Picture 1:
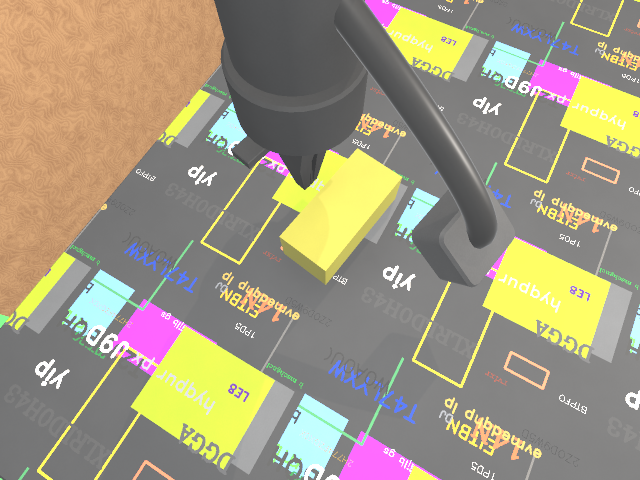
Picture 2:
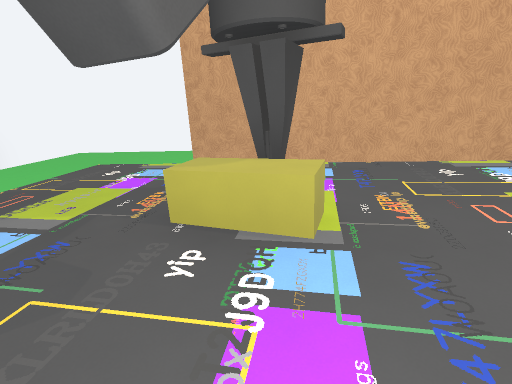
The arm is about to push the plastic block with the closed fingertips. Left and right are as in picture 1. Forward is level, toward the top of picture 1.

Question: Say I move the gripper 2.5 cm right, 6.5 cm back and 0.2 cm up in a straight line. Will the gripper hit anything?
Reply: Yes
